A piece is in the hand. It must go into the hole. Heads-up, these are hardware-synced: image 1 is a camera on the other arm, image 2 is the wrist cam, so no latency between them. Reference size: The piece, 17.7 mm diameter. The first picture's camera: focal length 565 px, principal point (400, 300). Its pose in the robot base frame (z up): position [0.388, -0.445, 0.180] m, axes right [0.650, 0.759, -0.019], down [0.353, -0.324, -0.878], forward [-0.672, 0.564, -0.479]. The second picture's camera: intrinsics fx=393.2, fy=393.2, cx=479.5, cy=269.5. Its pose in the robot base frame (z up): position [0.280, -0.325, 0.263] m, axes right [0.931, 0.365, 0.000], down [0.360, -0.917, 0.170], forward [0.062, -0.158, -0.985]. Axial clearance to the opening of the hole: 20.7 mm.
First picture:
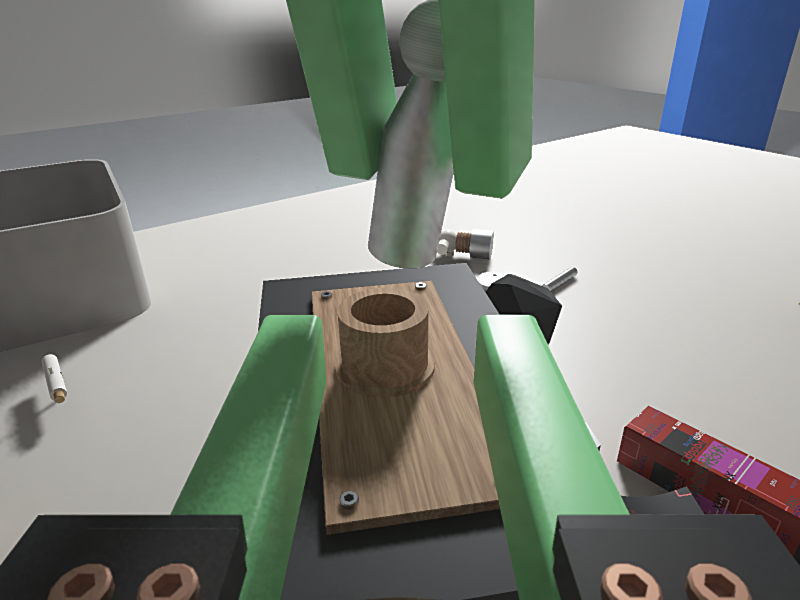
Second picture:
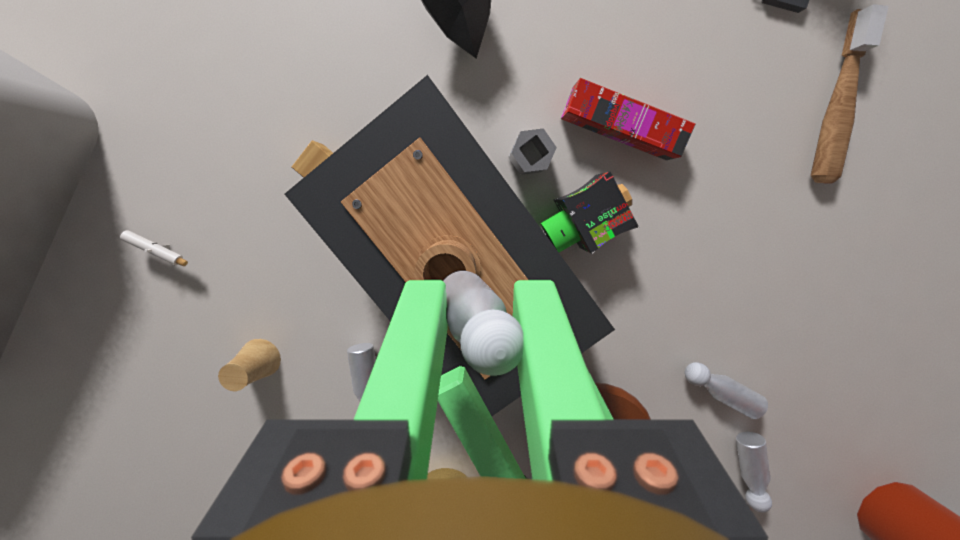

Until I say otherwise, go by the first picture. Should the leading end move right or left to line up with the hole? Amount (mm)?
5.5 mm left

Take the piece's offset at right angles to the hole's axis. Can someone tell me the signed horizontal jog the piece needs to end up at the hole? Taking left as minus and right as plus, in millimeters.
-5.5 mm

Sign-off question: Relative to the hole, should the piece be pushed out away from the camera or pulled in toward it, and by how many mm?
Out away from the camera, 7.0 mm

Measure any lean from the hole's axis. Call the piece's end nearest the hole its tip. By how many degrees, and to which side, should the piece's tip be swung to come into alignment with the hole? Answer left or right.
9 degrees, right

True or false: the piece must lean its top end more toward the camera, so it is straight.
False

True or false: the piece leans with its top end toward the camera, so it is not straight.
True
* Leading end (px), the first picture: (401, 251)
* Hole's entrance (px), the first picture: (383, 308)
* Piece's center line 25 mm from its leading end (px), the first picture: (417, 157)
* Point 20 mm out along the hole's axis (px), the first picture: (380, 243)
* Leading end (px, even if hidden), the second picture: (462, 294)
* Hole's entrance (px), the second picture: (444, 274)
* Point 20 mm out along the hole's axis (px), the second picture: (440, 284)
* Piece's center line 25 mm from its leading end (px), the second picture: (474, 313)
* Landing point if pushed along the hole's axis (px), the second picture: (464, 282)
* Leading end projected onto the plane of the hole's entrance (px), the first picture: (403, 320)
